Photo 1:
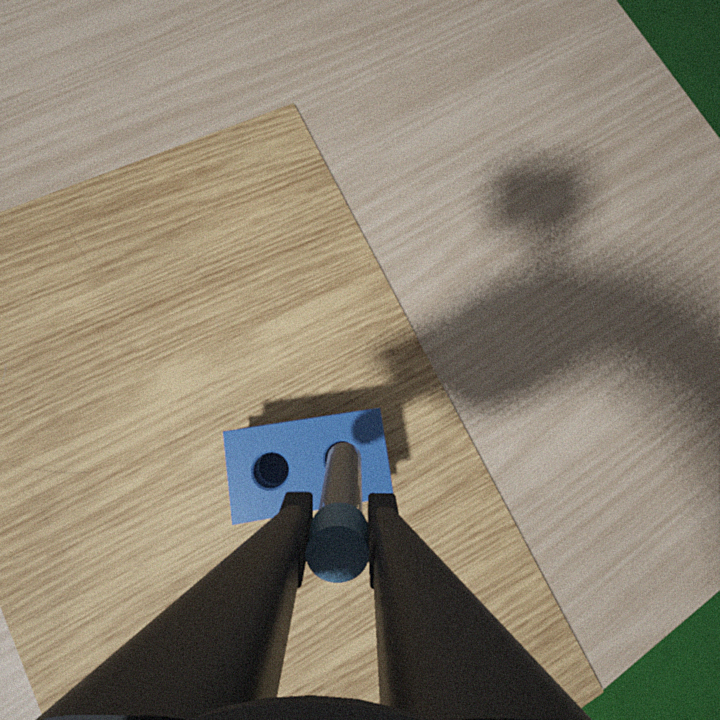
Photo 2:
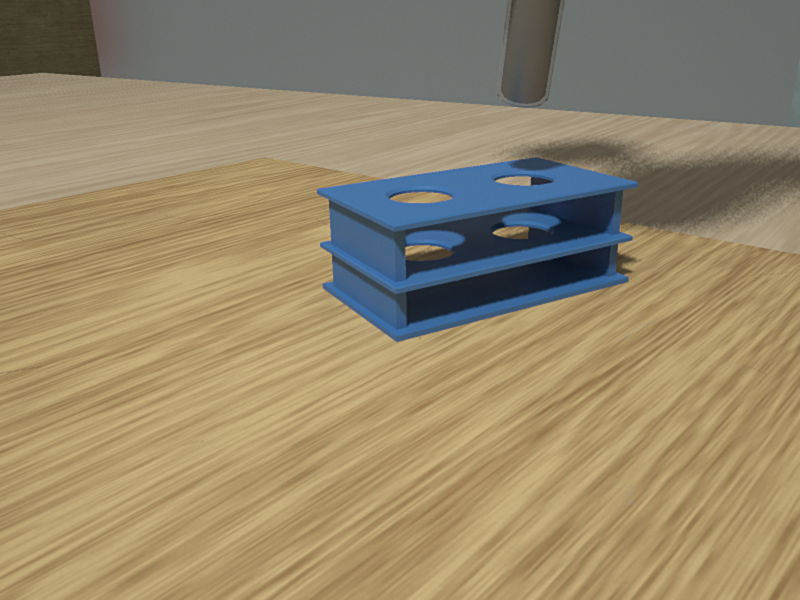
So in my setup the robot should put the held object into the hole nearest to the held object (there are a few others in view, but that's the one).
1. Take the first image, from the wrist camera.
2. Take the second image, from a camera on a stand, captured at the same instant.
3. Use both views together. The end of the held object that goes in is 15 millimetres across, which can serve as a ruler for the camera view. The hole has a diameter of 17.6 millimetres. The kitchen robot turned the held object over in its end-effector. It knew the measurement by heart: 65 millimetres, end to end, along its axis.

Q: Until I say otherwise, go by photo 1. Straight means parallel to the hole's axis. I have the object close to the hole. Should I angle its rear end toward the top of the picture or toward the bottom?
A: Top
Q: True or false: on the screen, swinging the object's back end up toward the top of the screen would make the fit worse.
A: False
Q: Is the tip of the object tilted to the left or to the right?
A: The tip is tilted to the right.
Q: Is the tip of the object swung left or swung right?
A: It's swung right.
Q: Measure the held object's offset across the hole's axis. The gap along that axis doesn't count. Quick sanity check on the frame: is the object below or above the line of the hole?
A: Above
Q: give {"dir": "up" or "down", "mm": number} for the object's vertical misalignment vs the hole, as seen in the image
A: {"dir": "up", "mm": 3.0}
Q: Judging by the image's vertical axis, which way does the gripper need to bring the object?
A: Down
